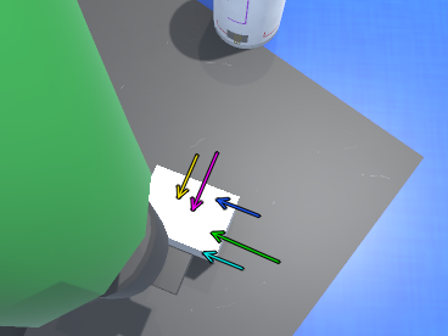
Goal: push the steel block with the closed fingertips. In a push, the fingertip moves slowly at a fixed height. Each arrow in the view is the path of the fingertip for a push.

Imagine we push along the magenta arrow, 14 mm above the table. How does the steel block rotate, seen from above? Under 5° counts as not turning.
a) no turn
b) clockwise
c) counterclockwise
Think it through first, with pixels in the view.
The push goes from (217, 152) to (193, 209).
In the view, it goes mostly down.
The center of mass is at (187, 217).
The push's line passes through the center of mass.
Pushing down, through the center of mass, slides it with almost no turn.
Answer: a
